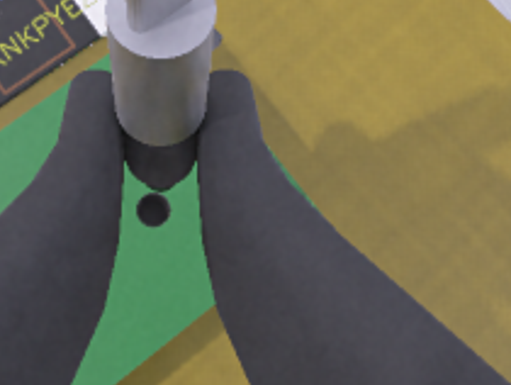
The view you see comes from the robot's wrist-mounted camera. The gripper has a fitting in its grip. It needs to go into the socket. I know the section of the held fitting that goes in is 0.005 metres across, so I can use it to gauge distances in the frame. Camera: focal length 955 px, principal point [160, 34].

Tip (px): [160, 175]
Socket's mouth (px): [153, 209]
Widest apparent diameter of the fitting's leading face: 36 px
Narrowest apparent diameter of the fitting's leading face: 34 px
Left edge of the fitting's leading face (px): [142, 175]
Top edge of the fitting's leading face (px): [160, 158]
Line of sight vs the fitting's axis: 19°
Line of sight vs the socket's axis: 8°
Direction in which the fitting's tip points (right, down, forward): [0.00, 0.45, 0.89]
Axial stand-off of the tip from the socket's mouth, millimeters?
Can't tell exactly when looking along the axis: probably 32 to 50 mm. A look from the side would help.
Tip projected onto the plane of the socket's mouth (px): [153, 209]
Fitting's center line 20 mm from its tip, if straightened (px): [166, 146]
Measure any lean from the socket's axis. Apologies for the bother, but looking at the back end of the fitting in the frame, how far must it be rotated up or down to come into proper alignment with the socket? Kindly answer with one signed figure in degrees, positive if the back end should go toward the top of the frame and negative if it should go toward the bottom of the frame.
-9°
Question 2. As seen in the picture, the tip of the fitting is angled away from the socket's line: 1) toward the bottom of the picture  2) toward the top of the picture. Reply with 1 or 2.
1
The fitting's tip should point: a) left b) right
a
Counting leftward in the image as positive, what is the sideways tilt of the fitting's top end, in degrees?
2°
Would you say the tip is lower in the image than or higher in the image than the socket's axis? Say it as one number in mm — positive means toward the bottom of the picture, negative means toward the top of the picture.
0.0
